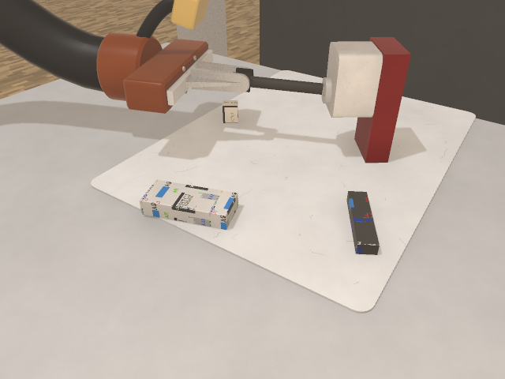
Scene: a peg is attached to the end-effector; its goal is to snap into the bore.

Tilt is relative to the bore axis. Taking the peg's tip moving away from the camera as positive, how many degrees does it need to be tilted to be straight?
13°
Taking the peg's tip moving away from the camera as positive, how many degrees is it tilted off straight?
-13°
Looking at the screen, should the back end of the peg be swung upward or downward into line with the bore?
downward
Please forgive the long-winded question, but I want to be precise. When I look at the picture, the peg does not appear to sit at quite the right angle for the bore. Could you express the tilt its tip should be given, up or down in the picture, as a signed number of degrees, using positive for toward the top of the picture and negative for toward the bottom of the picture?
+6°
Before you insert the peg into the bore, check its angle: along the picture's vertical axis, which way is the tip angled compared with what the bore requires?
Down
